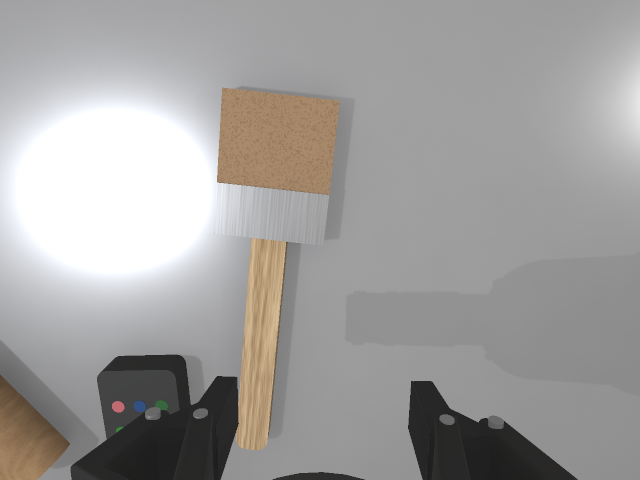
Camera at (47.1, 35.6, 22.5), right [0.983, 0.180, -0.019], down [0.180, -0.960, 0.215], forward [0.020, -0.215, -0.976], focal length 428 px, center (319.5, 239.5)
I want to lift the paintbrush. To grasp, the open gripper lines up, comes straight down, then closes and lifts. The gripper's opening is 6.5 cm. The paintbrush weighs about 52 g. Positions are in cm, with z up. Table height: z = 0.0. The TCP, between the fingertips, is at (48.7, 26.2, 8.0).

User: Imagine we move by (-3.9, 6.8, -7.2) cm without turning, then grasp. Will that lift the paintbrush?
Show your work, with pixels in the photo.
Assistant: Open fingertips: (209, 187) and (337, 189)
Their height above the table: 0.8 cm
Way in: clear.
The fingers overlap it by 0.5 cm from their tips.
Width at the pads: 5.7 cm
Once gripped, the pads press on it about 5° from head-on.
Weight: about 52 g
Center of mass: (269, 240), 2.8 cm horizontally from the middle of where it's gripped
The pads can hold that.
Answer: Yes.

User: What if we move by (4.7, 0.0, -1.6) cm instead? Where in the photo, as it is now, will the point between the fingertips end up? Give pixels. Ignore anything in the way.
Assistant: (434, 399)

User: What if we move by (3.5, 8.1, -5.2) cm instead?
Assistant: (432, 194)

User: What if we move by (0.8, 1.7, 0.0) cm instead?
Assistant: (352, 367)

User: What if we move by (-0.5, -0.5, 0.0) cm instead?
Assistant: (307, 412)
